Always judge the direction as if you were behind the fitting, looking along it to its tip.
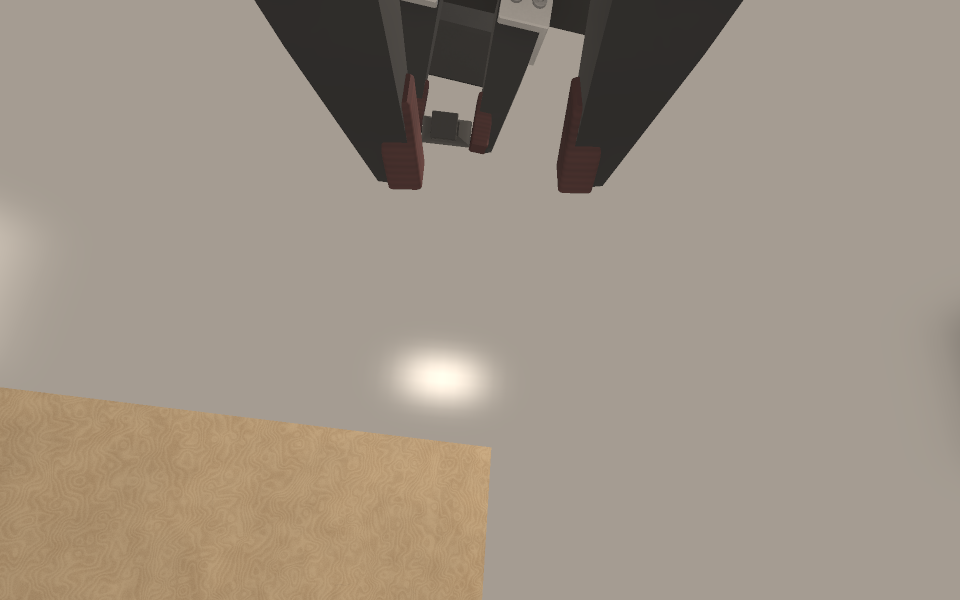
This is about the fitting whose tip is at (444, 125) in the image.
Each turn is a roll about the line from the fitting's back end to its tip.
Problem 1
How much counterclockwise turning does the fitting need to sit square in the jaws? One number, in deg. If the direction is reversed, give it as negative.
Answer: 5
